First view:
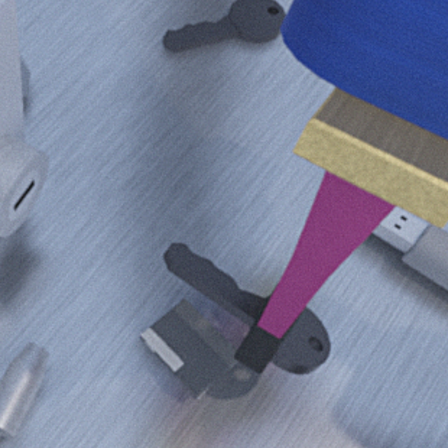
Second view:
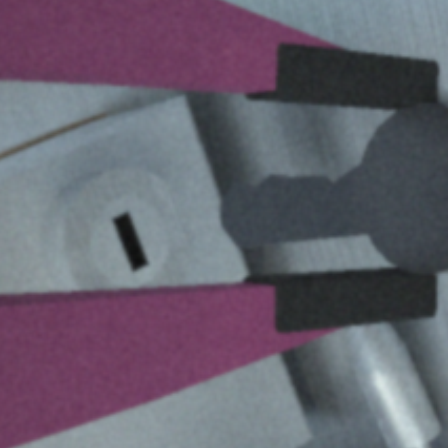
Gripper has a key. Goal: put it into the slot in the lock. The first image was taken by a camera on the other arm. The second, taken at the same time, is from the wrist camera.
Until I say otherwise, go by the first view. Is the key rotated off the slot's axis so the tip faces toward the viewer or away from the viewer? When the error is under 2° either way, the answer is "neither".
toward
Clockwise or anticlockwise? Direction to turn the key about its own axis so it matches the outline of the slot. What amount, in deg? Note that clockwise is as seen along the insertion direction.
anticlockwise, 22°
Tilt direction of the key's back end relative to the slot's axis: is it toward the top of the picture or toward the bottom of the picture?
down
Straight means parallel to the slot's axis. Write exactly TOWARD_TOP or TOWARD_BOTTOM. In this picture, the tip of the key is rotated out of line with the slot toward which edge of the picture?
TOWARD_TOP
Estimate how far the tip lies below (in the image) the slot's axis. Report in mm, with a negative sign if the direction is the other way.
-5
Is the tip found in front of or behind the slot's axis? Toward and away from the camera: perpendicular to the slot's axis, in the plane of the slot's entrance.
in front
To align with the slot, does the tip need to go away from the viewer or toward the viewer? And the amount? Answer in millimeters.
away, 1 mm
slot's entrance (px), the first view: (24, 195)
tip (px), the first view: (166, 249)
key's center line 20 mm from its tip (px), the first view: (236, 297)
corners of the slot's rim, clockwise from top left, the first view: (33, 178), (34, 185), (14, 212), (13, 205)
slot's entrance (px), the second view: (130, 241)
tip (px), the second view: (227, 215)
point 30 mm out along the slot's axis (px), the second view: (220, 236)
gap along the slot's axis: 39 mm
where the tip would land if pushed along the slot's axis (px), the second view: (108, 226)
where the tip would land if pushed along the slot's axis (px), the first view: (32, 178)
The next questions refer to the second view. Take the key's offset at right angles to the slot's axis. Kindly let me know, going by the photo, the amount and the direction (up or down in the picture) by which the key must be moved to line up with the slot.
Down, 3 mm
